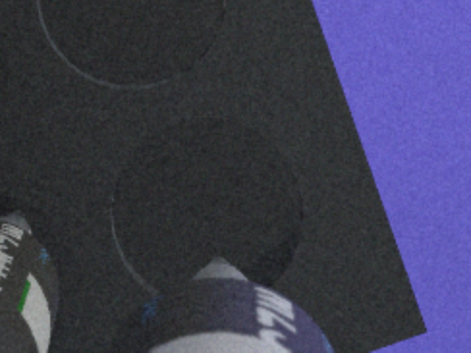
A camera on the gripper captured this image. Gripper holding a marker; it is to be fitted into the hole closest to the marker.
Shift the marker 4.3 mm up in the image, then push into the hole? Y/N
No. That move goes the wrong way. Move the marker 4.3 mm down in the image. Then slide it straight in.
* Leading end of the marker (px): [219, 266]
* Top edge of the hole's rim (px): [206, 117]
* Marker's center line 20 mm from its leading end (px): [219, 337]
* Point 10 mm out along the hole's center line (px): [209, 237]

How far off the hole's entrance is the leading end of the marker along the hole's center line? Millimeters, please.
Can't tell exactly when looking along the axis: roughly 32 to 50 mm. A side view would help.
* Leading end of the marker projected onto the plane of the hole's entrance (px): [208, 177]
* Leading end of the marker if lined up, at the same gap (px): [217, 314]
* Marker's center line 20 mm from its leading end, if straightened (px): [228, 342]
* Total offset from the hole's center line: 4.3 mm
